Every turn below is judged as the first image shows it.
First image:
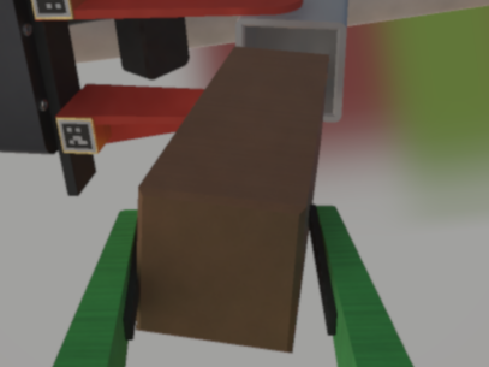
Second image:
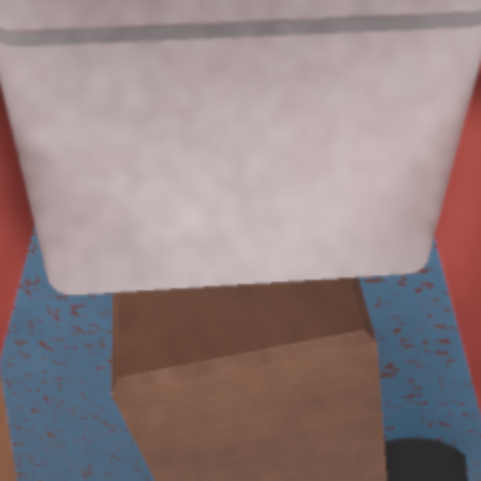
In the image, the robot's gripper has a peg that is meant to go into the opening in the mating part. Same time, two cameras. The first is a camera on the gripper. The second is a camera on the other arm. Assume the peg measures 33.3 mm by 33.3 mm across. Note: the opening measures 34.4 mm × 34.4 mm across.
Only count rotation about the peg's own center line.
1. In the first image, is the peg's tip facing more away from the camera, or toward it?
Away
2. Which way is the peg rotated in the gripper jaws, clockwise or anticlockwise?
Clockwise
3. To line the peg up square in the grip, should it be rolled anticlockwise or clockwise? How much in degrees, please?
4° anticlockwise
